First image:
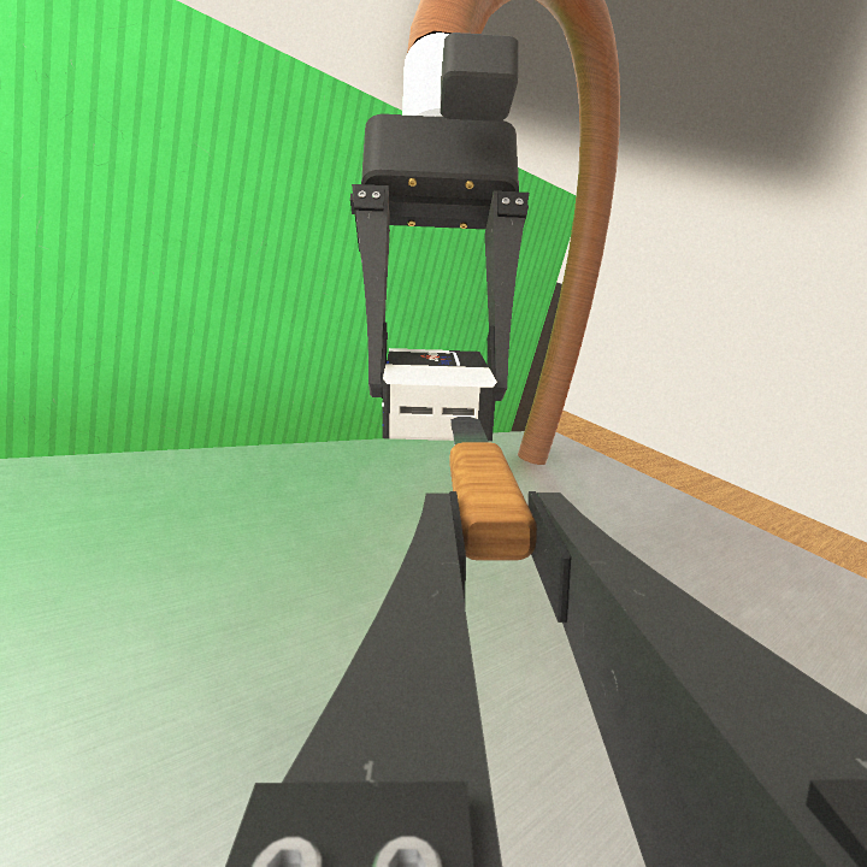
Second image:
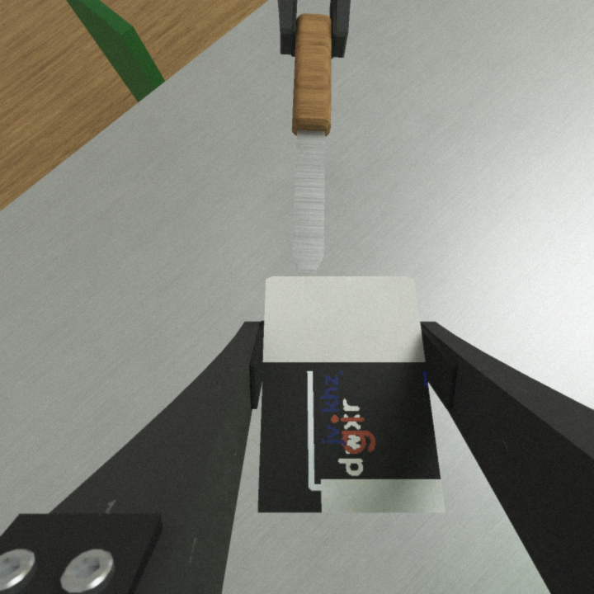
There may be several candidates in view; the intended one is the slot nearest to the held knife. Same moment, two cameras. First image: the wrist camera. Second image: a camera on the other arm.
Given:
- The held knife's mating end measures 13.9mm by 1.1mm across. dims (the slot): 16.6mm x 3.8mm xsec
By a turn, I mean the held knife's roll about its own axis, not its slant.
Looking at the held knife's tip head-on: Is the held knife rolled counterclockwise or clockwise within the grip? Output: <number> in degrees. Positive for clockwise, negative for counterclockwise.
0
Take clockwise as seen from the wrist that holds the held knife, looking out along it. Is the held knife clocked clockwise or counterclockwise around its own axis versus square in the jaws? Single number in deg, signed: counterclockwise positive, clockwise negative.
0
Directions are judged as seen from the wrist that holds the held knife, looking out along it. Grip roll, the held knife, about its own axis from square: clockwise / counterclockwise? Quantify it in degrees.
0°
